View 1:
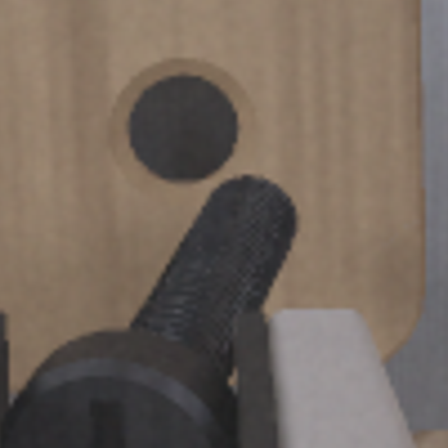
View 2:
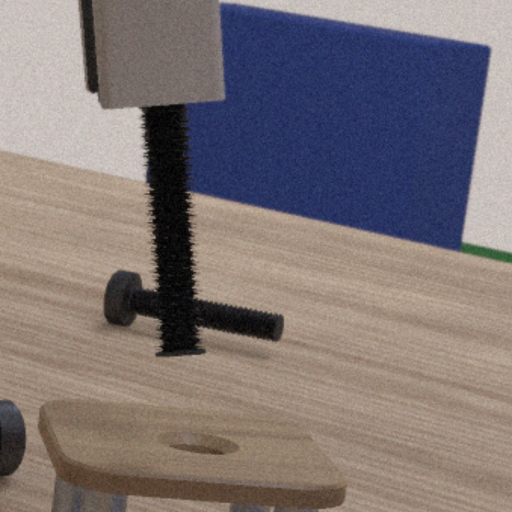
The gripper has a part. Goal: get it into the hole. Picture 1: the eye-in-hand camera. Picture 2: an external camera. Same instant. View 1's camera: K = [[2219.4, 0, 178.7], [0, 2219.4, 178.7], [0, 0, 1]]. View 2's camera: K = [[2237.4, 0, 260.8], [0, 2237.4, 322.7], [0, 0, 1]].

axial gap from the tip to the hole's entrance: 10.8 mm
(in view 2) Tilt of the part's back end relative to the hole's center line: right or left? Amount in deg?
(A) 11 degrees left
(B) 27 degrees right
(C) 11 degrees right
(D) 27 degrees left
A
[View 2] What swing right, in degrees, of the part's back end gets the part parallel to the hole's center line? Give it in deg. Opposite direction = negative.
11
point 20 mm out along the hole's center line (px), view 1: (184, 176)
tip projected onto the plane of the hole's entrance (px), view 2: (168, 448)
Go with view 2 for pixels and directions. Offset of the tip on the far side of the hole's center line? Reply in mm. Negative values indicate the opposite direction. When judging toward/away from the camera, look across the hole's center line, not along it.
-4.7
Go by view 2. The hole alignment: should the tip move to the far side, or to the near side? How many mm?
far side, 4.7 mm
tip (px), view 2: (180, 355)
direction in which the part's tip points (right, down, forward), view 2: [0.07, 1.00, 0.01]
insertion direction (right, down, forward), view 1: [0.00, -0.15, 0.99]
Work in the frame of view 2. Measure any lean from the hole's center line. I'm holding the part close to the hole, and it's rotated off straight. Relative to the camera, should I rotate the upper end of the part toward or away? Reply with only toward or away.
toward
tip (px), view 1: (251, 219)
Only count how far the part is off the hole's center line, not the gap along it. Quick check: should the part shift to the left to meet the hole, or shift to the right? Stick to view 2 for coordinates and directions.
It should shift to the right.
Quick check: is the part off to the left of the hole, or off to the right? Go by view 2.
It's off to the left.
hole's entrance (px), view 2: (198, 442)
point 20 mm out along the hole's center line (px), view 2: (220, 273)
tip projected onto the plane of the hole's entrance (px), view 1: (245, 192)
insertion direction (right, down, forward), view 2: [-0.13, 0.97, 0.18]
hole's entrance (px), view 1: (183, 132)
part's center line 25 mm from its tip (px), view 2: (165, 133)
